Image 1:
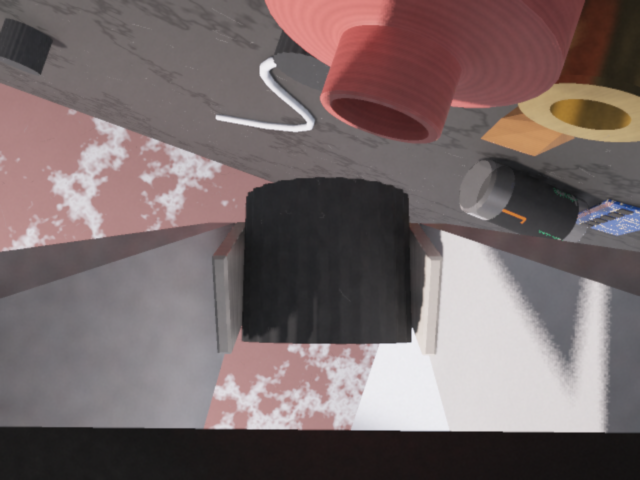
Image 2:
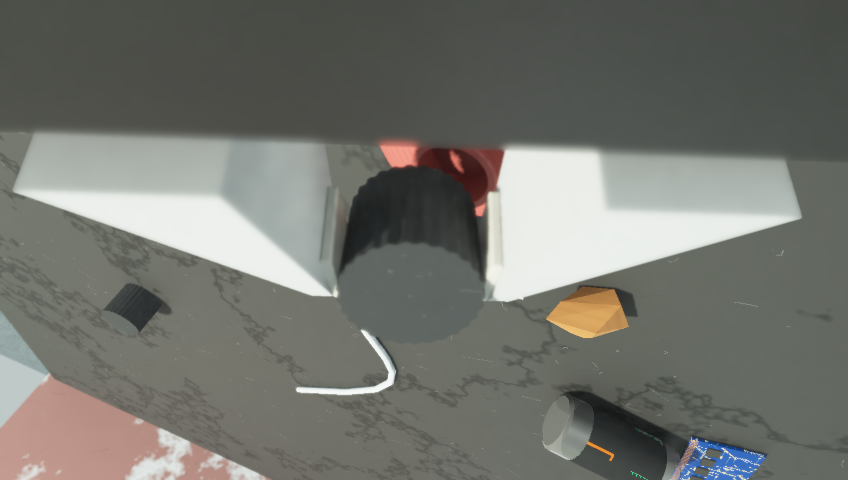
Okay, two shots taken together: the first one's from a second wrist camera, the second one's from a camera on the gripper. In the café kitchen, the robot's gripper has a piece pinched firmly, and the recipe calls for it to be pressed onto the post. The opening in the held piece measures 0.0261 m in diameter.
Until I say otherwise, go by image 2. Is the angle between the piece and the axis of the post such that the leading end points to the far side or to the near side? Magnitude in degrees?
Far side, 13°
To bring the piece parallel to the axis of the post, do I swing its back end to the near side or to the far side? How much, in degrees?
Far side, 13°
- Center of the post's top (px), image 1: [378, 120]
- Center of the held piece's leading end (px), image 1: [327, 200]
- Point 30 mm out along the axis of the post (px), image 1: [329, 264]
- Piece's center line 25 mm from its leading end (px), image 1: [326, 329]
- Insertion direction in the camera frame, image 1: [0.32, -0.95, 0.02]
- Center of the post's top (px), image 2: [451, 177]
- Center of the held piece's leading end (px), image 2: [413, 217]
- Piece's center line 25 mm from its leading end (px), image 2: [410, 290]
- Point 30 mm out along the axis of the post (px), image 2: [414, 257]
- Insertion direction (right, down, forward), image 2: [0.33, -0.71, 0.63]
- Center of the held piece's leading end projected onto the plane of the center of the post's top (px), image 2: [435, 172]
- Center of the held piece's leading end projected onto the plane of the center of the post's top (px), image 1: [356, 113]
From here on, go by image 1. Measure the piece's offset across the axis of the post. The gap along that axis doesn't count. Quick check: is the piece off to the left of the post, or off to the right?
It's off to the left.
